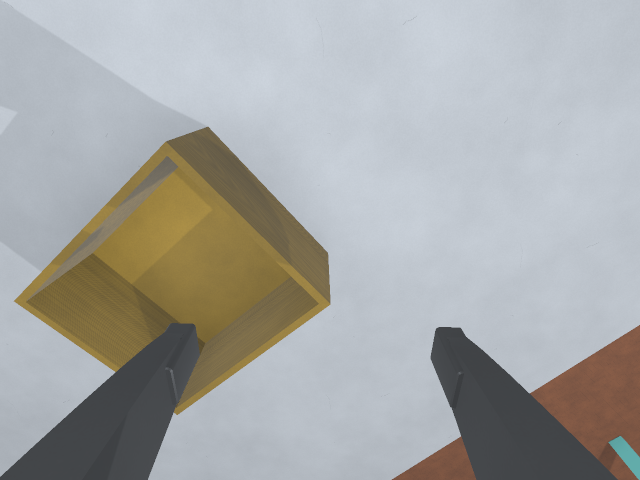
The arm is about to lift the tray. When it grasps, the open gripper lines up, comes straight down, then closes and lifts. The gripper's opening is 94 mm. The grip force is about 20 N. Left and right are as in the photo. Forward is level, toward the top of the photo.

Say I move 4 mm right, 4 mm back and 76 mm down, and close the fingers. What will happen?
It's held firmly, and lifts cleanly.
